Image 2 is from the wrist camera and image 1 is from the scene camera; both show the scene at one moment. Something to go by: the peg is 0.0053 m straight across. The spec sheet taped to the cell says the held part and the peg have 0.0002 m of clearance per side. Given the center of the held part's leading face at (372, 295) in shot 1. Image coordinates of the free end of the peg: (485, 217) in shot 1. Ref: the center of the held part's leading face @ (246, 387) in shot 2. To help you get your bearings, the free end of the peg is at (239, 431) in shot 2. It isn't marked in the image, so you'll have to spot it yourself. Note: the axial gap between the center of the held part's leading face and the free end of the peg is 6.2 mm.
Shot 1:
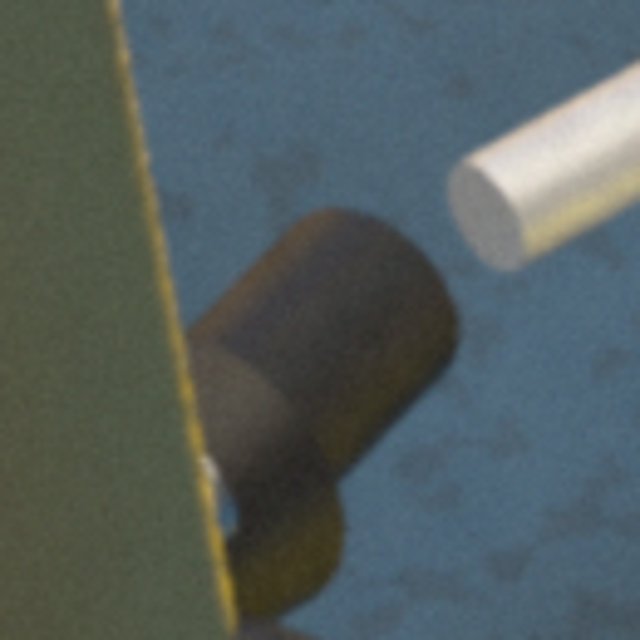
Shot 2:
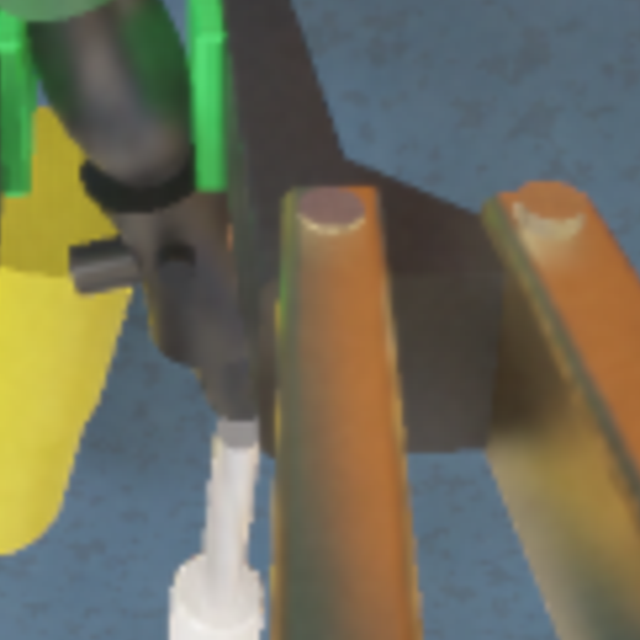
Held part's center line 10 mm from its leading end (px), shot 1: (250, 419)
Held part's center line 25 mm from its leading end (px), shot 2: (186, 244)
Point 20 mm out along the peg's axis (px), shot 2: (253, 312)
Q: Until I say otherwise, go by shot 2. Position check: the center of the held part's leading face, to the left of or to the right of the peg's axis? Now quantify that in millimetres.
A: 0.2 mm right
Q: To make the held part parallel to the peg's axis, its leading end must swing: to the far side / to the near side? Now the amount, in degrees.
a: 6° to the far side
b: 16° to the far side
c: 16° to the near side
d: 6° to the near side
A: d
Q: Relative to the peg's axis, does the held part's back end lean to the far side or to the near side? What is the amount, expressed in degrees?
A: 6° to the near side
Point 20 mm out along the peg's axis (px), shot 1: (126, 416)
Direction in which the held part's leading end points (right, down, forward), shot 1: [0.49, -0.59, 0.64]
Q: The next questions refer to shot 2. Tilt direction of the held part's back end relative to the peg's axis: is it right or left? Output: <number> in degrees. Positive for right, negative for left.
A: -18
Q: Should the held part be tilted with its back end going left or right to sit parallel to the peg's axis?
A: Right
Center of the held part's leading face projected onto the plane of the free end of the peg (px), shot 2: (241, 422)
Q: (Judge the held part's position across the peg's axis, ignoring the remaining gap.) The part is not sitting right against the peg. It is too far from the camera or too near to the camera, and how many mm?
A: Too far from the camera, by 1.3 mm.
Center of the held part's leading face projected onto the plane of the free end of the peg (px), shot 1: (481, 234)
